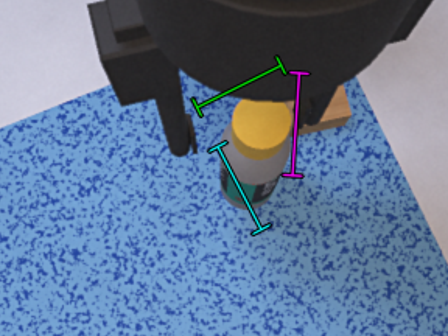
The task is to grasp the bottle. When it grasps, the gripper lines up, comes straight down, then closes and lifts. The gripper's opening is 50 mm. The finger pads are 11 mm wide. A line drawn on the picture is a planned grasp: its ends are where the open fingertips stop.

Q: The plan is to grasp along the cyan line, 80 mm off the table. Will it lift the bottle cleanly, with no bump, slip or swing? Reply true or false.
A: false
